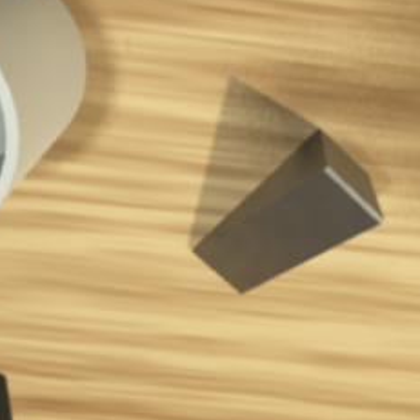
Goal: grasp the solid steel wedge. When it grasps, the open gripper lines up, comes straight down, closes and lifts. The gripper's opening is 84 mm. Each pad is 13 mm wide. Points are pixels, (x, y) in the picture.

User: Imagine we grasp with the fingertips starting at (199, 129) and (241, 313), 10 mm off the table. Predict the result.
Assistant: It slips out of the fingers as they lift.
